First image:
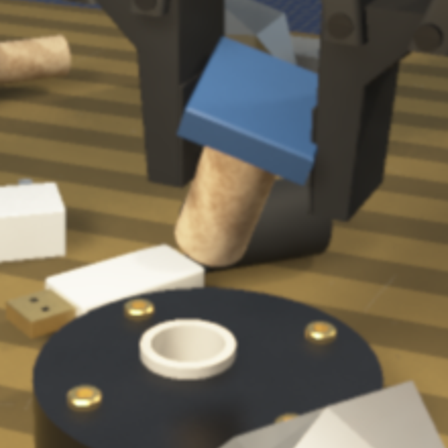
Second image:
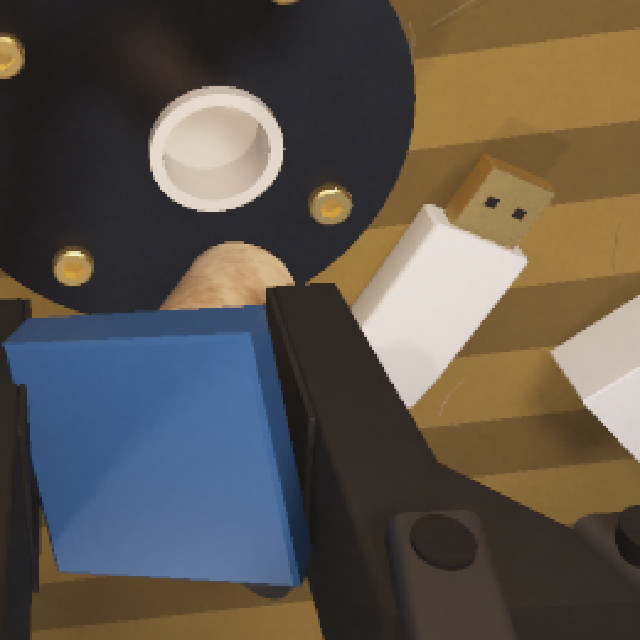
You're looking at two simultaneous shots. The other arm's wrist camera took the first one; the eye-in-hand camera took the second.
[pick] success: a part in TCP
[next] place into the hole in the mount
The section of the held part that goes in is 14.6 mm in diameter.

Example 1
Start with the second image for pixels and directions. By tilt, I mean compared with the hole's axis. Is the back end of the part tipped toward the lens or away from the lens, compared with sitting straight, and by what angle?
Toward the lens, 19°

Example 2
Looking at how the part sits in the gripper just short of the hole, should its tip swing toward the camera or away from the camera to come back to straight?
Its tip should swing 19° toward the camera.

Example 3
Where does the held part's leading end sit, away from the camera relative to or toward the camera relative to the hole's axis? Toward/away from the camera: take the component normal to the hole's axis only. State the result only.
Away

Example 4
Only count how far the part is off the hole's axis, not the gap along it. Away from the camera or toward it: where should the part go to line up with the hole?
Toward it

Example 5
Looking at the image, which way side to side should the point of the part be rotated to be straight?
Left

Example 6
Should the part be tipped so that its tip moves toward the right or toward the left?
Its tip should move toward the left.
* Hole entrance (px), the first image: x=188, y=343
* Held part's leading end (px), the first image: x=210, y=238
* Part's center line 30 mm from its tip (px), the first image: x=252, y=131
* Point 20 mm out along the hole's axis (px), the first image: x=189, y=251
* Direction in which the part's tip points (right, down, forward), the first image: [-0.28, 0.72, 0.64]
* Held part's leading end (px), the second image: x=240, y=296
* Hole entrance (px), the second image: x=216, y=154
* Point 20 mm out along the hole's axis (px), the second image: x=240, y=233
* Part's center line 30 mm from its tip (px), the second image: x=173, y=413
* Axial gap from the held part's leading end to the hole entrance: 18.4 mm
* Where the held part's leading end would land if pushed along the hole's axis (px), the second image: x=219, y=218
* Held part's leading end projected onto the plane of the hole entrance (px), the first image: x=209, y=319

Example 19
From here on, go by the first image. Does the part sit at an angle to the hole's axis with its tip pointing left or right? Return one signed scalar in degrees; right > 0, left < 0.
-14
